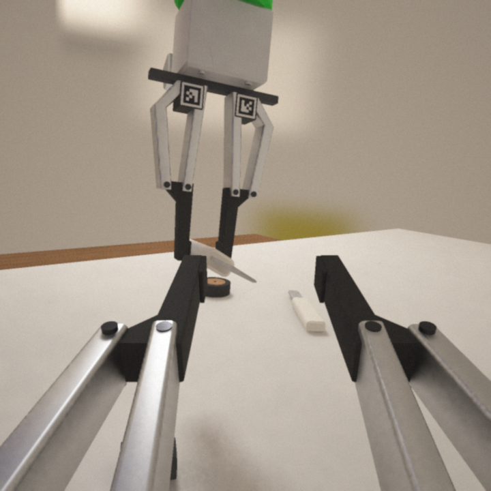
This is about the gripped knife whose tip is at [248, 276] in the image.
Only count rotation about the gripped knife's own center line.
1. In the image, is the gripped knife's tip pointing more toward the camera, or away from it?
Toward

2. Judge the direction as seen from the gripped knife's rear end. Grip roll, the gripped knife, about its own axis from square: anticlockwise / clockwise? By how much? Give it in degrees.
Anticlockwise, 28°

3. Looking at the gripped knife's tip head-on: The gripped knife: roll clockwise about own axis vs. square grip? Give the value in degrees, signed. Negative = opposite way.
28

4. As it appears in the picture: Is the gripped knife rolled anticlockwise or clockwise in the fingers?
Clockwise

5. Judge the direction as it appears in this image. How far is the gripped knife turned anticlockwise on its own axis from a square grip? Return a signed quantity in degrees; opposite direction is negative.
-28
